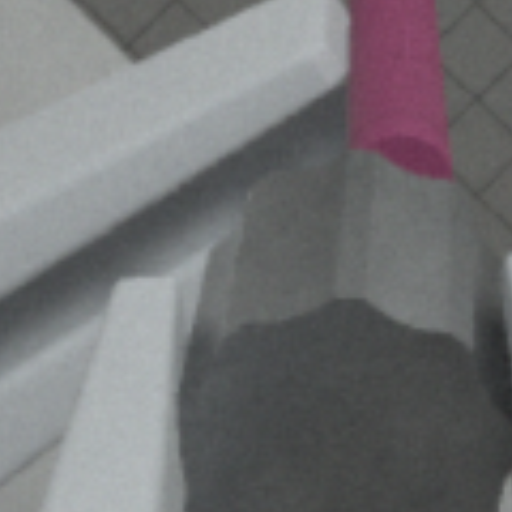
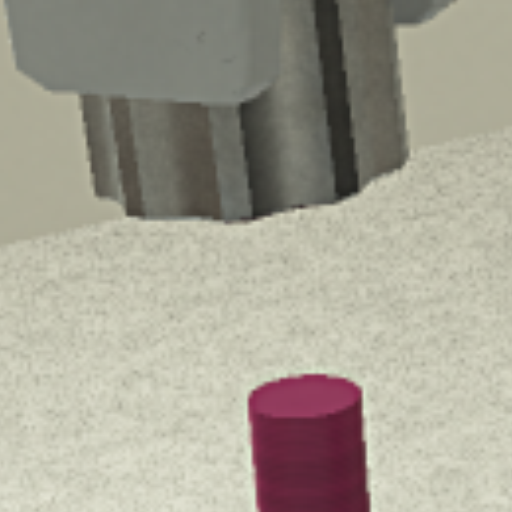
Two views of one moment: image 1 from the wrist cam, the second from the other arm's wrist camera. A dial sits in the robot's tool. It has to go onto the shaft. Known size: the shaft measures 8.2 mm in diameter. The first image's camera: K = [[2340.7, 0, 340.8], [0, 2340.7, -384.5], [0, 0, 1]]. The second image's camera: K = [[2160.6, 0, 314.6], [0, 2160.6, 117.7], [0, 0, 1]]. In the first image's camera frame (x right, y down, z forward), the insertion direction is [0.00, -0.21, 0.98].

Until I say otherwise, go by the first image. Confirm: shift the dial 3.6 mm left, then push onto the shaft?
No. That move goes the wrong way. Swing the dial's tail end 2° right, pivoting on its leading end. Shift the dial 3.6 mm right. Then guide it straight on.
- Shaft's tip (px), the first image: (401, 184)
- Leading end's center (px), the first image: (356, 292)
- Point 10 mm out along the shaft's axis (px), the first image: (404, 244)
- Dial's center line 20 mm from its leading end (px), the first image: (344, 443)
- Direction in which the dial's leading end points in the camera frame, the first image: [0.04, -0.19, 0.98]
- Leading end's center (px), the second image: (252, 172)
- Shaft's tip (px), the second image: (304, 395)
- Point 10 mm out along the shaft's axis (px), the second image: (293, 263)
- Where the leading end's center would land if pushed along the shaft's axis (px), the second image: (273, 413)
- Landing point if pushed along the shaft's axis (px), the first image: (355, 180)
